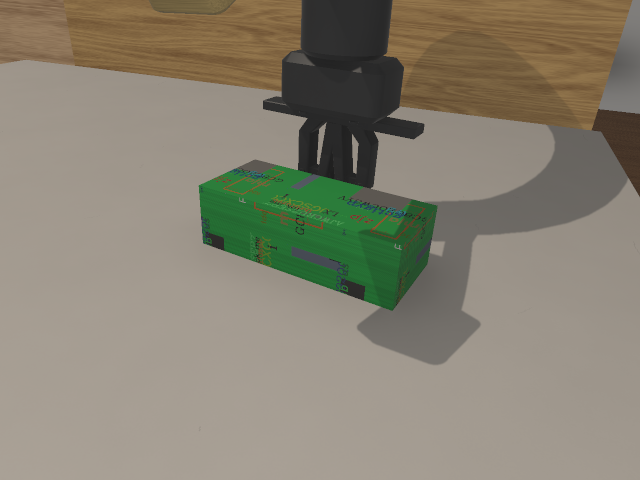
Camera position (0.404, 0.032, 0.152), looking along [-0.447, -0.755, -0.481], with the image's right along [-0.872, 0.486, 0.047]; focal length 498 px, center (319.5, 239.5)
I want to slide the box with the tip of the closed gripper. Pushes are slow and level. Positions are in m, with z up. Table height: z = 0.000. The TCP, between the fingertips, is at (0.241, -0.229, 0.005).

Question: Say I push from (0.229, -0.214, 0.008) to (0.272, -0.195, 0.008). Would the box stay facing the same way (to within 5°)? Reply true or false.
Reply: true
